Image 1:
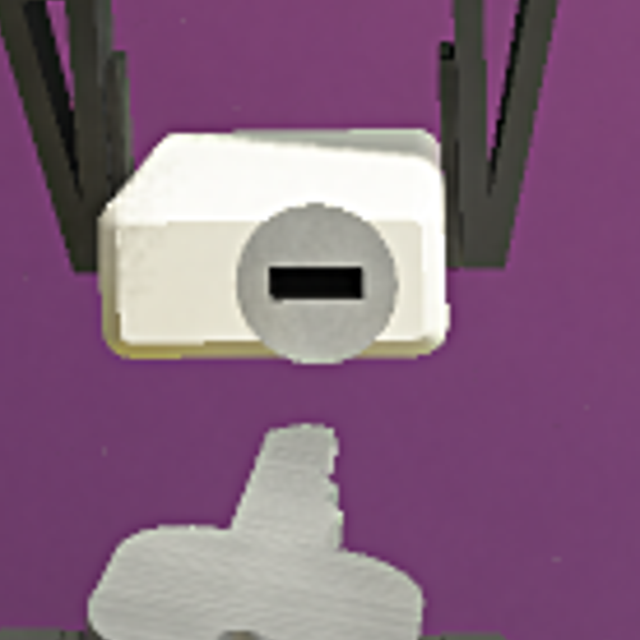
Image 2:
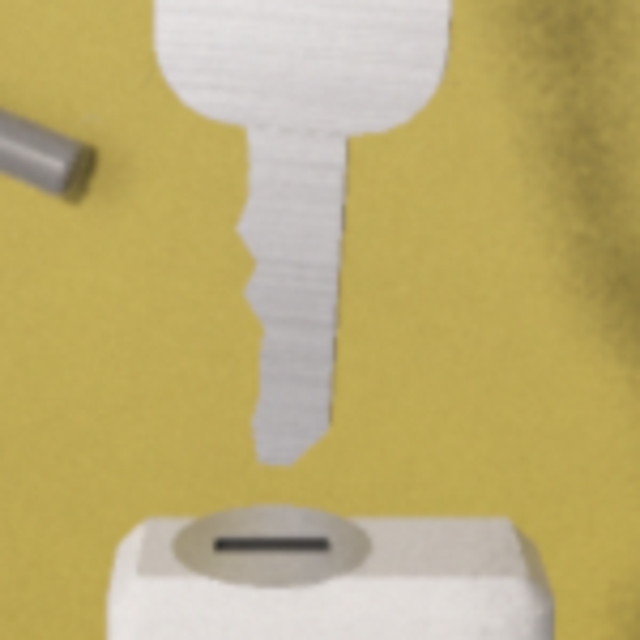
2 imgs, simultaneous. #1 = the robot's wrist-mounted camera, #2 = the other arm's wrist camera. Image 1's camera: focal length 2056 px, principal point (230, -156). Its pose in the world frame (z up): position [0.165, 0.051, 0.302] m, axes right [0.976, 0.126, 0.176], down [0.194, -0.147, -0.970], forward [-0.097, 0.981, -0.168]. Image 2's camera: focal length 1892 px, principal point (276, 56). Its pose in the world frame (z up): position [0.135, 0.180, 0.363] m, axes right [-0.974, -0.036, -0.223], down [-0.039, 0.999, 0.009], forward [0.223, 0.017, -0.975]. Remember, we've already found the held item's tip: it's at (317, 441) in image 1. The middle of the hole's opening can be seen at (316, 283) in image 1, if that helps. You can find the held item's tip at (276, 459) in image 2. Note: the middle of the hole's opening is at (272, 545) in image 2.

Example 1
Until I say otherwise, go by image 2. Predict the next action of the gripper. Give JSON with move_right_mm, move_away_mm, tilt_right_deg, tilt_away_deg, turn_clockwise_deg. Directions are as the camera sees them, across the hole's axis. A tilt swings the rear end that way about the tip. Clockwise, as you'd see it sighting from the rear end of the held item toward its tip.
{"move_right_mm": -0.3, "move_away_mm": -12.9, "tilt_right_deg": -3, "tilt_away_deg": -3, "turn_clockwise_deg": -9}
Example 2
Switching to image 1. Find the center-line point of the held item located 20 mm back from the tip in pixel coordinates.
(286, 535)
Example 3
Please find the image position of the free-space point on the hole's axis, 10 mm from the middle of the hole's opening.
(309, 312)
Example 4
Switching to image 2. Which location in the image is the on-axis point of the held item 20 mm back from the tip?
(293, 194)
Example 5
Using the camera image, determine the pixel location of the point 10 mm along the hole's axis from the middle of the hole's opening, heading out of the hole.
(271, 403)
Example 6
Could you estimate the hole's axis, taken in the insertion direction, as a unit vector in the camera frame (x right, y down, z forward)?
[0.00, 0.99, 0.15]
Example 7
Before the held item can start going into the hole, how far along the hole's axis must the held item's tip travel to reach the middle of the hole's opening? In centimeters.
0.1 cm
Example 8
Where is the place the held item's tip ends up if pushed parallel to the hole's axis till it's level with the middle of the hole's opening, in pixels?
(276, 474)
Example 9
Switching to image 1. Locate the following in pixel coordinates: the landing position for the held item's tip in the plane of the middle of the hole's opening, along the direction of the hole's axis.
(317, 436)
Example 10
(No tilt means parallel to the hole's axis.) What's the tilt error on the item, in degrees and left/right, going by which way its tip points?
2.7° right
